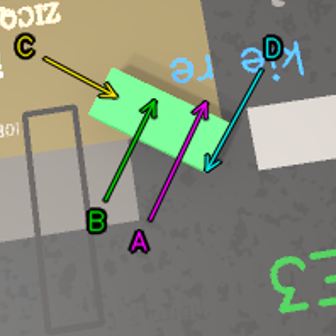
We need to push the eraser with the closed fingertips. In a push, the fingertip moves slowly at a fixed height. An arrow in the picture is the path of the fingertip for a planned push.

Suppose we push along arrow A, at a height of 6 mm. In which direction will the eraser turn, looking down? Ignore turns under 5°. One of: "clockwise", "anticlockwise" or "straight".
anticlockwise

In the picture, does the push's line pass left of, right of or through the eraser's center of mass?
Right of it

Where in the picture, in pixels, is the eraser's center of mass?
(159, 120)

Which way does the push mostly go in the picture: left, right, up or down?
up

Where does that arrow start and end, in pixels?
From (150, 219) to (205, 103)
